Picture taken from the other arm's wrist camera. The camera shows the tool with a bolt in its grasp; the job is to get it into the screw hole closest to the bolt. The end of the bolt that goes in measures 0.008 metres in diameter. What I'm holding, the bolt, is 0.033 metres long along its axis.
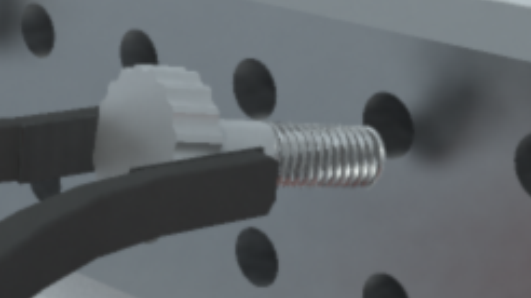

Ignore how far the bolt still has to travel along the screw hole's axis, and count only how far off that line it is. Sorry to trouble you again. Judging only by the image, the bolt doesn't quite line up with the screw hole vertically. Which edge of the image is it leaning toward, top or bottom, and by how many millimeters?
Bottom, 3.1 mm
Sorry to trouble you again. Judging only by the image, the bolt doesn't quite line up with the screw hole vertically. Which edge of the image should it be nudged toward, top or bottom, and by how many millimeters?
Top, 3.1 mm
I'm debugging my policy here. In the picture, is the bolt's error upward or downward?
Downward
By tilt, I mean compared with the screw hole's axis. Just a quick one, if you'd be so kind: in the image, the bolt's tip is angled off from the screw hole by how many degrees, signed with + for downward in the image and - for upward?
+16°
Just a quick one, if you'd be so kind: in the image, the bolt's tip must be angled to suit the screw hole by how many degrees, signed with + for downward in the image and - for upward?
-16°
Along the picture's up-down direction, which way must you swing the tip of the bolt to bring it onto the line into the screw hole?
Upward
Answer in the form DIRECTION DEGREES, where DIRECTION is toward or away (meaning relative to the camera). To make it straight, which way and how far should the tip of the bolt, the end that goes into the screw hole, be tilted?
away 5
